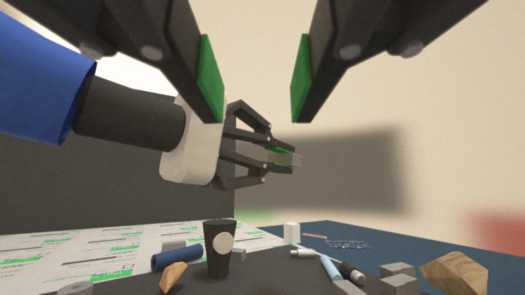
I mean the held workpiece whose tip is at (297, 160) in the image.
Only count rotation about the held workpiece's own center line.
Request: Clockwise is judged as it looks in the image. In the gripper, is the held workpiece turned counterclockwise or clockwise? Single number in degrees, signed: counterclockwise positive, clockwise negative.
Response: 2
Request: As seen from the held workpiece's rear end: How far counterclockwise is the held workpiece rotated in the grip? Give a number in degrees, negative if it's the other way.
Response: -2
